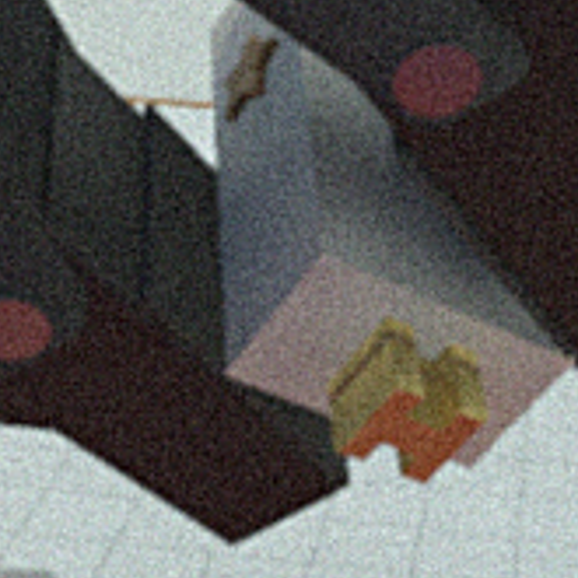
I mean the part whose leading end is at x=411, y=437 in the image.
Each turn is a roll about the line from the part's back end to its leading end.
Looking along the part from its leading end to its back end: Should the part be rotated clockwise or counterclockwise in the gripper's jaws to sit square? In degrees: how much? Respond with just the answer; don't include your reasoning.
clockwise, 23°

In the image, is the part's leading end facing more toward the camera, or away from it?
toward

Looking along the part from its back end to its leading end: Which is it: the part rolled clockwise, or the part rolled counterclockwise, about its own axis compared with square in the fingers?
clockwise

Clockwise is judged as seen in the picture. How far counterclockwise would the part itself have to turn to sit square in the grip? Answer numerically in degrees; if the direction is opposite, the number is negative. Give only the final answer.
-23
